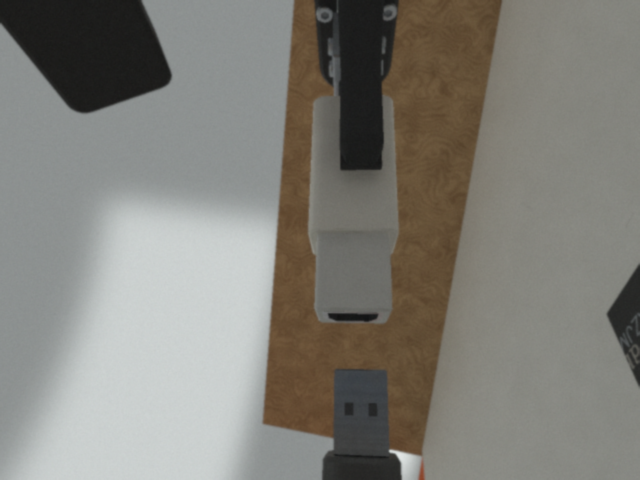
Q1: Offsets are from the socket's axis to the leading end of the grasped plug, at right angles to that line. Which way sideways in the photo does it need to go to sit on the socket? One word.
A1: left
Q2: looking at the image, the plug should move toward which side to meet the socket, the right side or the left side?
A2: the left side
